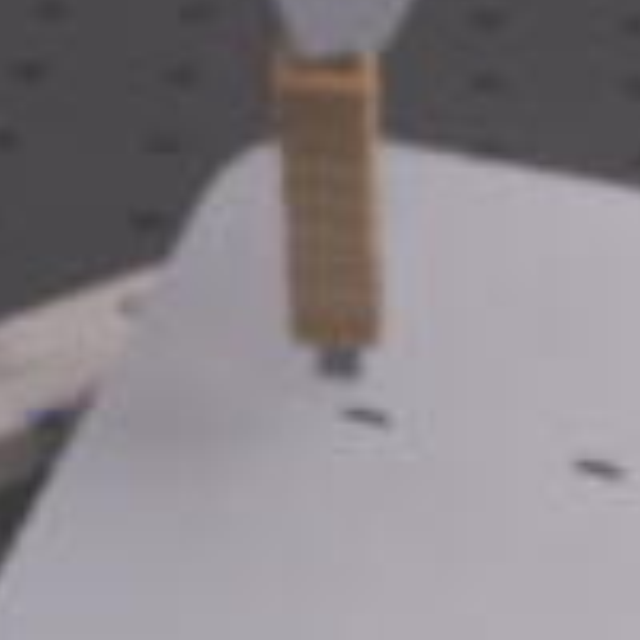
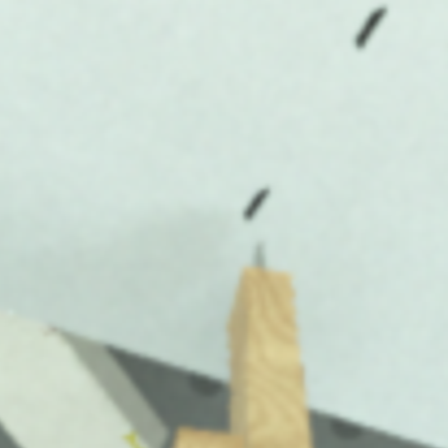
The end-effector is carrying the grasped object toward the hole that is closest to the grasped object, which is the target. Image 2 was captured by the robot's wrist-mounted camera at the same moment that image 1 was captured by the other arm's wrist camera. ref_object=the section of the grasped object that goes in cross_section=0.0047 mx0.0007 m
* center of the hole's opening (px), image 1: (366, 416)
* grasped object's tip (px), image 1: (340, 376)
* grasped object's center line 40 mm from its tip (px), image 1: (326, 86)
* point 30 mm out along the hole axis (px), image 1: (329, 218)
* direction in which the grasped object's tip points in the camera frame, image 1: [0.04, 0.58, 0.81]
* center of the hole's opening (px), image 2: (255, 204)
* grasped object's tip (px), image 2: (255, 256)
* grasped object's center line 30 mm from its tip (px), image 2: (270, 442)
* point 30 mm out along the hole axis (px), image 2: (268, 399)
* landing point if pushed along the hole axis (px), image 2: (253, 216)
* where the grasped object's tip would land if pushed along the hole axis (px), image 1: (348, 417)

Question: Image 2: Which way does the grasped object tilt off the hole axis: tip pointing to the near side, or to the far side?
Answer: far side

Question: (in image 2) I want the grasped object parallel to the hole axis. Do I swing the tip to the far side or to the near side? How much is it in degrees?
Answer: near side, 5°

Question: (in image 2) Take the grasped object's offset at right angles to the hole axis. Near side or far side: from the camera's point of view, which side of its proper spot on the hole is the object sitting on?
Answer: Far side

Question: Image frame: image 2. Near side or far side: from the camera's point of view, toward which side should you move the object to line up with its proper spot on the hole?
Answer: Near side

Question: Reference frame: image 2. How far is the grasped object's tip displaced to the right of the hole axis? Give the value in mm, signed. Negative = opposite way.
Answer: 0

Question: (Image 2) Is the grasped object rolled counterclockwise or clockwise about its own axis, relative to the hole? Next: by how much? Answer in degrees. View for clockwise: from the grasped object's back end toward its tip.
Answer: Hard to tell from this view: somewhere between 4° counterclockwise and 37° counterclockwise. A closer look or another angle would help.
